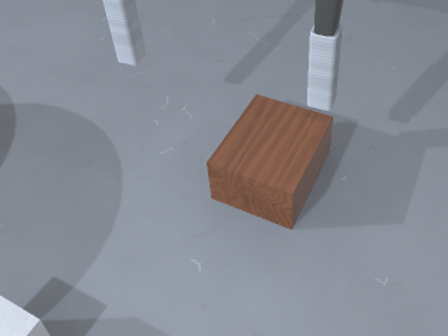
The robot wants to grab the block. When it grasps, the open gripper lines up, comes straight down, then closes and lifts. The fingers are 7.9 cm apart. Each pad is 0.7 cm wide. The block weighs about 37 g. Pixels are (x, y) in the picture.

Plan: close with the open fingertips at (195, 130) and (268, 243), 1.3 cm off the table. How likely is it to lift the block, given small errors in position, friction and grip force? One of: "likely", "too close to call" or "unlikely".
unlikely
